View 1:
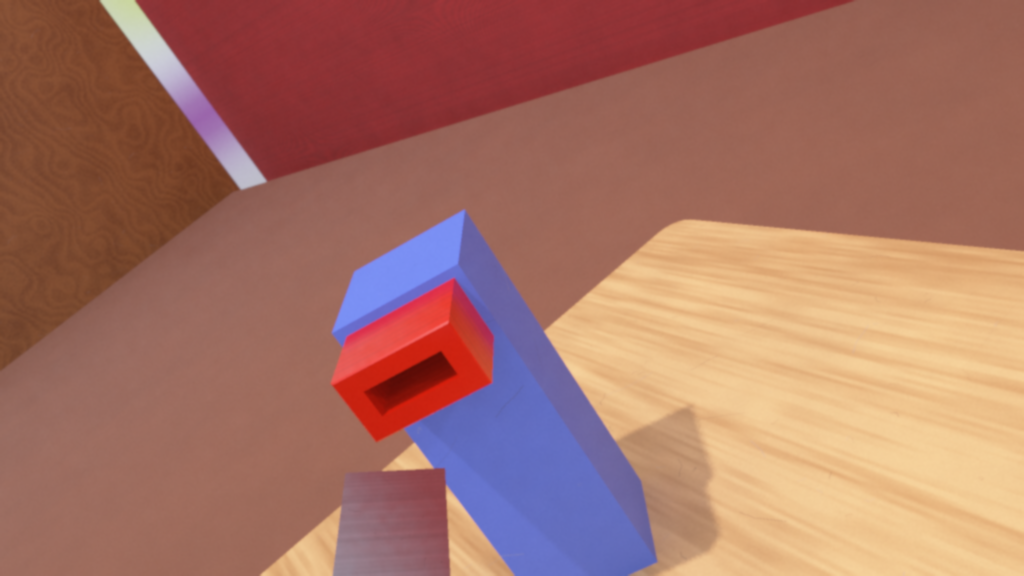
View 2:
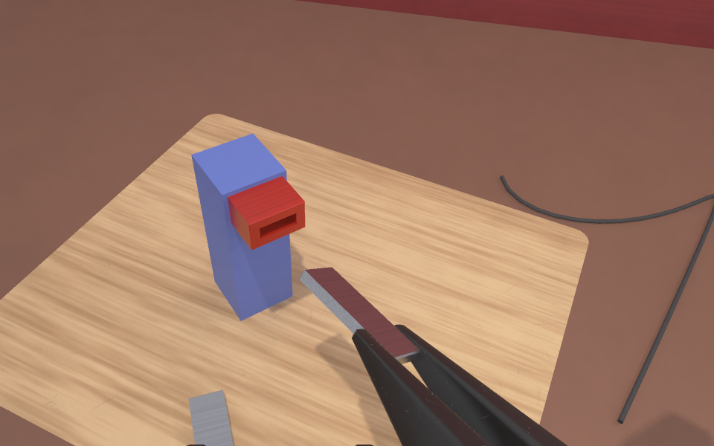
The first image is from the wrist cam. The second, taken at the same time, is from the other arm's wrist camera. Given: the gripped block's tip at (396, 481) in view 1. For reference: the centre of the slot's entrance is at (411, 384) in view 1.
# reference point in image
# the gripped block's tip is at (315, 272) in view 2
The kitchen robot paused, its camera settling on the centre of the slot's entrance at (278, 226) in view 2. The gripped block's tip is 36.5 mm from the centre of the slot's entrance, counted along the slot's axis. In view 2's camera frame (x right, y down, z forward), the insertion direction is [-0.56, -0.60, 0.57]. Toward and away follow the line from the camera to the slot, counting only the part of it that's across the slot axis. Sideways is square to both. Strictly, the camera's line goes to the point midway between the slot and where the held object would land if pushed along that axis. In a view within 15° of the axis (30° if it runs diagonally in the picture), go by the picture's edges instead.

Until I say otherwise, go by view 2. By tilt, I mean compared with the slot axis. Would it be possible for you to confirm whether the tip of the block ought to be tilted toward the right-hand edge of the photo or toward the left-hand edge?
It ought to be tilted toward the right-hand edge.

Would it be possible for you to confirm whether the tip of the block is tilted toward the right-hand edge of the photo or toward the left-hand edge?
It is tilted toward the left-hand edge.

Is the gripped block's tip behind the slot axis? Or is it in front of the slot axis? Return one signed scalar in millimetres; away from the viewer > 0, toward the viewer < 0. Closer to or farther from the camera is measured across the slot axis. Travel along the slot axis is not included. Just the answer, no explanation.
0.8

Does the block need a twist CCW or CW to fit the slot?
It needs a 31° twist CCW.

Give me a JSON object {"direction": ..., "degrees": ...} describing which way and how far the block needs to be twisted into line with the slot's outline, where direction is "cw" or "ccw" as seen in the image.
{"direction": "ccw", "degrees": 31}

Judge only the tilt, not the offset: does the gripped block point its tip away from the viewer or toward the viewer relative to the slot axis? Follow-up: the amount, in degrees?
2 degrees toward

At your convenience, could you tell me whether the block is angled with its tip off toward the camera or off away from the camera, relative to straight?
Toward
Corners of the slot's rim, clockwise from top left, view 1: (363, 391), (441, 350), (459, 376), (382, 416)
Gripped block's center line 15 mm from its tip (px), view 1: (394, 526)
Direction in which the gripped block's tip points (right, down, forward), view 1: [-0.09, -0.37, 0.93]
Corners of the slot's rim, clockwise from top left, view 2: (259, 228), (296, 213), (296, 223), (260, 239)
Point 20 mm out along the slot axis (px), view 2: (298, 250)
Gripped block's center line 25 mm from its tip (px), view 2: (348, 304)
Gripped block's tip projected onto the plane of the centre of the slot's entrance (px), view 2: (278, 227)
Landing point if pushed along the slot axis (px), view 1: (413, 387)
